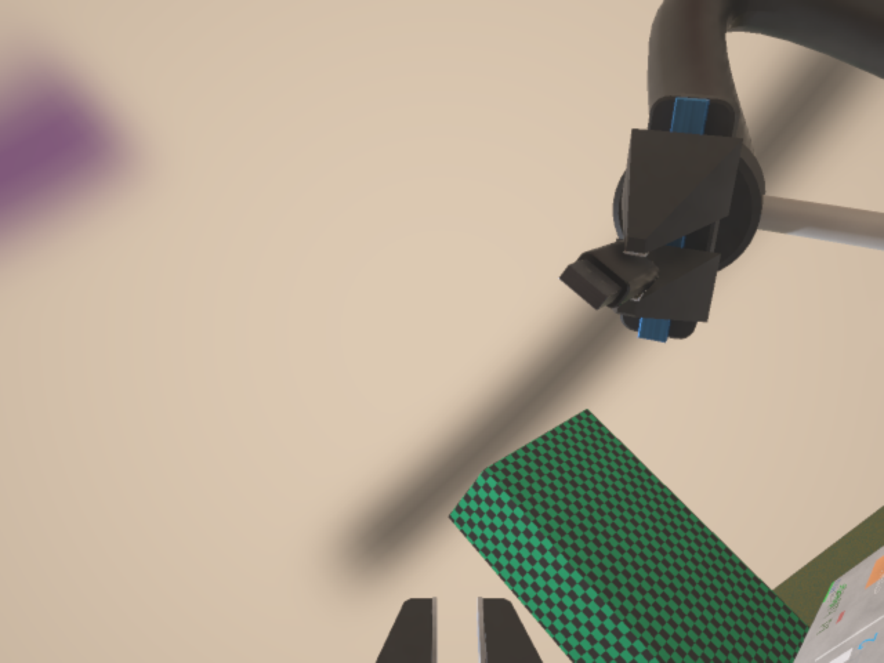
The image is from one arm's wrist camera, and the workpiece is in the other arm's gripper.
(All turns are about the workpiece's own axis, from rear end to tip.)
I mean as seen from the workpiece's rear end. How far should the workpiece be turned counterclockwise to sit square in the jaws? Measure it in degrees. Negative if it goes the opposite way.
-29
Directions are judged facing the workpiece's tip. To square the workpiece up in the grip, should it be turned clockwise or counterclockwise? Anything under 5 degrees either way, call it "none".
Counterclockwise
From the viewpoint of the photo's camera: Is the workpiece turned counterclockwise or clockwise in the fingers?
Clockwise
